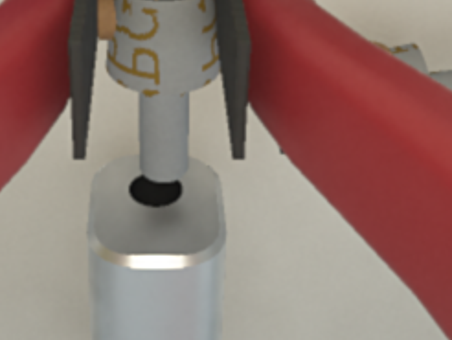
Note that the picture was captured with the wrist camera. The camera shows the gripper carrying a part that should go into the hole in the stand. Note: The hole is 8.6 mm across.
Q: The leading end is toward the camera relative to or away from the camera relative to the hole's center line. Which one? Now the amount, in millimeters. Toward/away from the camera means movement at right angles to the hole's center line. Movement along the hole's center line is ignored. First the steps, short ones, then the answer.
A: Leading end at [164, 167], hole at [155, 189]
Gap along the axis ≈ 4.5 mm
Pushed straight in, it lands at [163, 190]
Its miss has a component of 1.6 px toward the camera
Scale that way ≈ 4.14 px/mm
Offset = 1.6 / 4.14 = 0.4 mm
Answer: 0.4 mm toward
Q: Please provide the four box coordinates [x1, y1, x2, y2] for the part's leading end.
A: [139, 153, 188, 182]
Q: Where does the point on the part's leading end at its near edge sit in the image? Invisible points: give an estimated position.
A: [164, 182]
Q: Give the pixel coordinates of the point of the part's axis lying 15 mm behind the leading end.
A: [163, 84]
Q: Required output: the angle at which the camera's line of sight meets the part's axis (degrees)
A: 53
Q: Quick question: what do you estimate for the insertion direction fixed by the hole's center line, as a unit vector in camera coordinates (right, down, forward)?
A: [0.00, 0.91, 0.42]
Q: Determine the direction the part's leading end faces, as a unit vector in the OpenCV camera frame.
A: [0.01, 0.91, 0.41]
